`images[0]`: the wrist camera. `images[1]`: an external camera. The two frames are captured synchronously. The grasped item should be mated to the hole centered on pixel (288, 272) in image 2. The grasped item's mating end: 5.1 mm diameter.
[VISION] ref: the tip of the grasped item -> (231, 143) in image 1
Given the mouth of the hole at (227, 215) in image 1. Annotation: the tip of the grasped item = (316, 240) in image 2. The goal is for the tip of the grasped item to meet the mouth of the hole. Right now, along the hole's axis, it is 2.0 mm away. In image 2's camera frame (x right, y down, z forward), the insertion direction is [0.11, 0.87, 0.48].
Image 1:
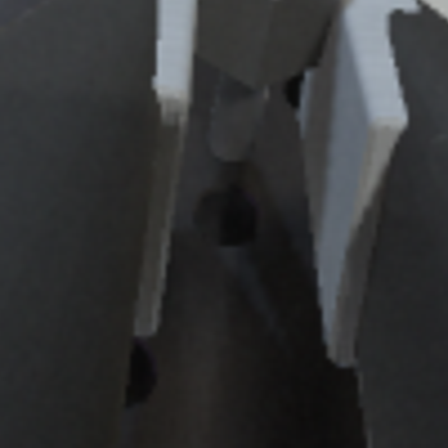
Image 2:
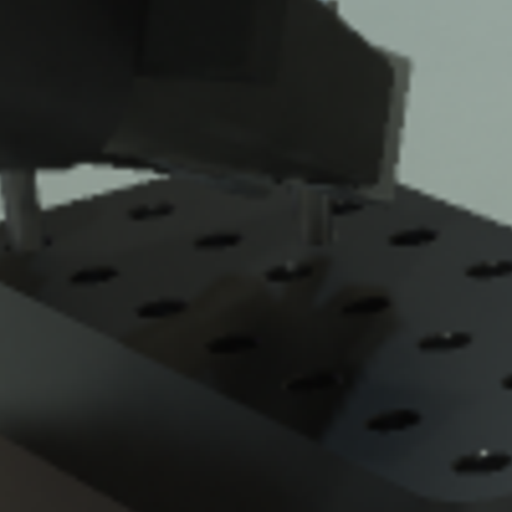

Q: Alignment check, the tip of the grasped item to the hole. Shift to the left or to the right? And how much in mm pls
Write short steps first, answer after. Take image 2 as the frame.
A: Tip at (316, 240), hole at (288, 272)
Gap along the axis ≈ 2.0 mm
Pushed straight in, it lands at (317, 255)
Its miss has a component of 31.4 px to the right
Scale that way ≈ 7.46 px/mm
Offset = 31.4 / 7.46 = 4.2 mm
So: left, 4.2 mm
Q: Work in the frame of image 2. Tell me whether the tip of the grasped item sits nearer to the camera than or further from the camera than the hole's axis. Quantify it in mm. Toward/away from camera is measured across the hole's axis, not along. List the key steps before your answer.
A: Image 2: tip at (316, 240), hole at (288, 272)
Image 1: tip at (231, 143), hole at (227, 215)
Let g be the gap along the axis, d the offset away from image 2's camera, and s the offset to the right in image 2
s ≈ 4.2 mm
In image 2 it looks 3.6 mm out along the axis: 0.96 g + 0.29 d = 3.6
In image 1 it looks -1.2 mm across the axis (right is positive): -0.7 d + 0.72 s = -1.2
Solving: g = 1.9 mm, d = 6.0 mm
So: further, 6.0 mm
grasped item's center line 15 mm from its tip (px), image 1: (250, 55)
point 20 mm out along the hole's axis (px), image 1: (253, 99)
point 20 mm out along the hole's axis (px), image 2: (268, 124)
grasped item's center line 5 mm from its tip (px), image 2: (311, 204)
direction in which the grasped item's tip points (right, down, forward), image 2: [0.11, 0.87, 0.48]
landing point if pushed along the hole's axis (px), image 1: (229, 153)
